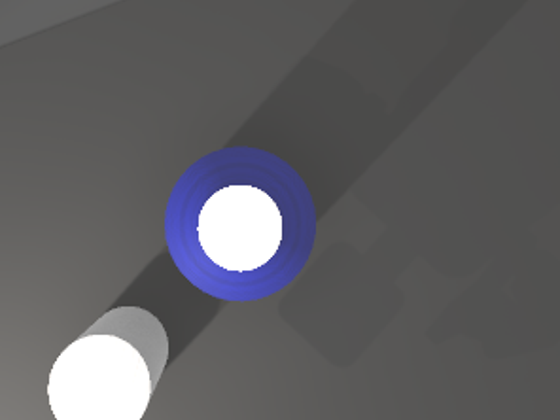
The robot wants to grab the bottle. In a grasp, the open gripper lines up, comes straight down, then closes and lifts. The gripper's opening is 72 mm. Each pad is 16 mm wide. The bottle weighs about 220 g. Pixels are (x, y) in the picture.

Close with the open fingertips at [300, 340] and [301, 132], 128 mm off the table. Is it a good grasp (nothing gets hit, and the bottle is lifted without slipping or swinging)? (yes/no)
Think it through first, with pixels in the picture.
Way in: clear.
The fingers overlap it by 21 mm from their tips.
They only catch its edge, so the first finger pushes it aside.
Answer: no
